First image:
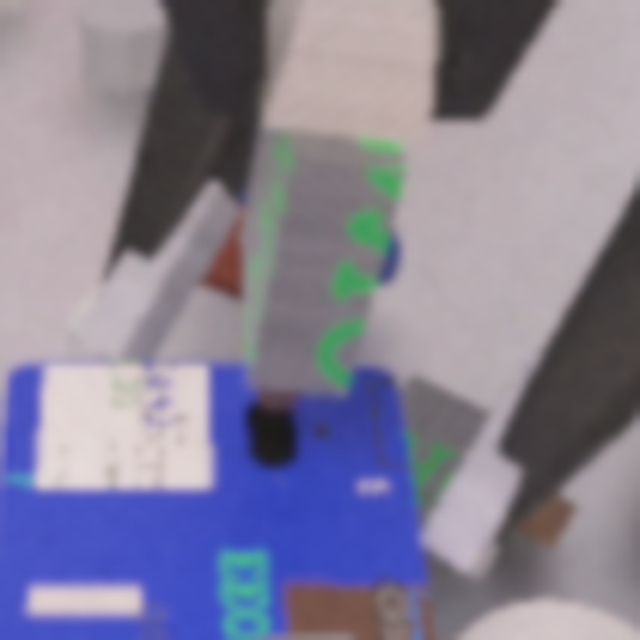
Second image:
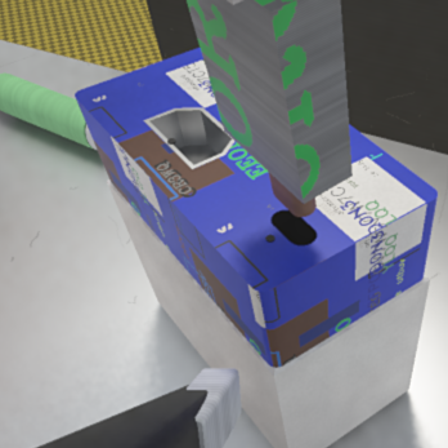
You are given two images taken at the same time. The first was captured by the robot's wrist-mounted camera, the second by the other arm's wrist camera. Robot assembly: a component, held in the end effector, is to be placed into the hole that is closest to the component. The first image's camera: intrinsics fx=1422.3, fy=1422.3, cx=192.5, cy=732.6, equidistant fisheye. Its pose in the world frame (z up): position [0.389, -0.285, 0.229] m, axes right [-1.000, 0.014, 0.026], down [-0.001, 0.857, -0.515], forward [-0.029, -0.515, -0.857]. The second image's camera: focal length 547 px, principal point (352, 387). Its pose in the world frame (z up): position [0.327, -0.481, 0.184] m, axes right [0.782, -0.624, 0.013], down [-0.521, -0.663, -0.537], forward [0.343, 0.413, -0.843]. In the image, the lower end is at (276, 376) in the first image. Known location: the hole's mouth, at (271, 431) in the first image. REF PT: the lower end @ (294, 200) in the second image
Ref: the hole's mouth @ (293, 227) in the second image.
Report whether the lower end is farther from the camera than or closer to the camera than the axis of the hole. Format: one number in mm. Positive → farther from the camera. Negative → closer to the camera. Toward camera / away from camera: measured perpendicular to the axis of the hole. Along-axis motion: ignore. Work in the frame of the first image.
1.5
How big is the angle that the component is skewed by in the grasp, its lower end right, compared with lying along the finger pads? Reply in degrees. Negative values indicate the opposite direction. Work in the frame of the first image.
-6
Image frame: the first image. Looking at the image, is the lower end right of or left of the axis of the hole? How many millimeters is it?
0.1 mm left
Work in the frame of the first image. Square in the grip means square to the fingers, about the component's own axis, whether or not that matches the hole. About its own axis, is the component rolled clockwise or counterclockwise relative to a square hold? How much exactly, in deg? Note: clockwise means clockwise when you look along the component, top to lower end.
0°
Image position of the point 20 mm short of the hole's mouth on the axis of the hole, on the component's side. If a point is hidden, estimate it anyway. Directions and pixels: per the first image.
(283, 308)
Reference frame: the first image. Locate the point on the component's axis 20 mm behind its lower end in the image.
(304, 247)
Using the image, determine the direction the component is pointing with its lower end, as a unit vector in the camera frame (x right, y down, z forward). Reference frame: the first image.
[-0.11, 0.51, 0.85]
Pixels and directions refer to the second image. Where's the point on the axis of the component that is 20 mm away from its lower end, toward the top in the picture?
(277, 106)
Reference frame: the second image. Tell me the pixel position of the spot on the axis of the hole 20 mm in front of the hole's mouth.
(285, 141)
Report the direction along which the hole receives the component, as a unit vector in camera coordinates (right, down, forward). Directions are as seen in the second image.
[-0.01, 0.54, 0.84]
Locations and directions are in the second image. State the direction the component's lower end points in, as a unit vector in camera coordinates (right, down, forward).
[0.06, 0.49, 0.87]
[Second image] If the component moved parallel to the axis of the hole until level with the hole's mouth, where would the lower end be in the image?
(297, 231)
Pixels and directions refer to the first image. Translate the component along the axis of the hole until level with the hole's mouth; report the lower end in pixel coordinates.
(271, 422)
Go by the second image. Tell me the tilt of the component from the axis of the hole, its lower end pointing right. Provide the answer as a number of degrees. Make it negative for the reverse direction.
4
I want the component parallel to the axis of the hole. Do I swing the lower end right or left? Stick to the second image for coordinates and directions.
Left
